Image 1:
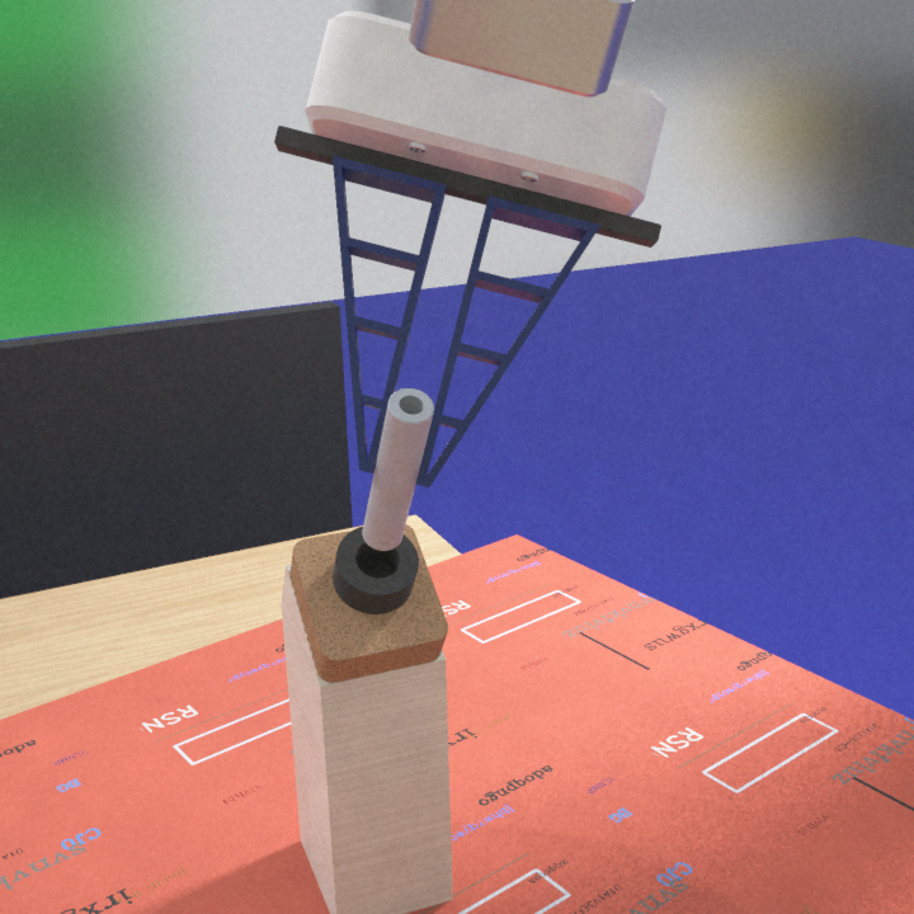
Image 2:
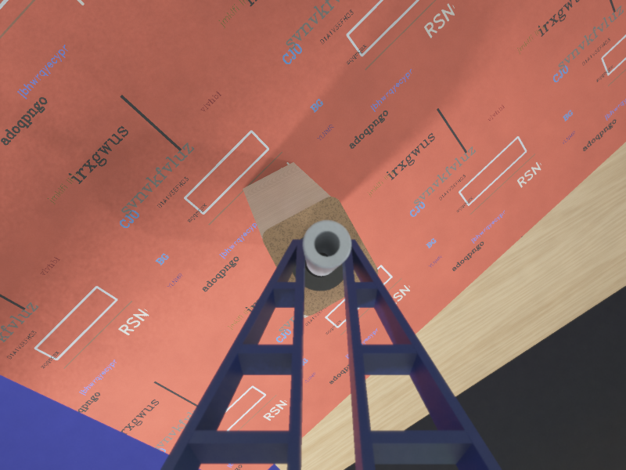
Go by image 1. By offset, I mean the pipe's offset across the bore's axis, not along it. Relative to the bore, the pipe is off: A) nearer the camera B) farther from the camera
B

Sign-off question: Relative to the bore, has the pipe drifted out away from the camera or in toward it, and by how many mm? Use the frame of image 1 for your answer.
Out away from the camera, 1 mm
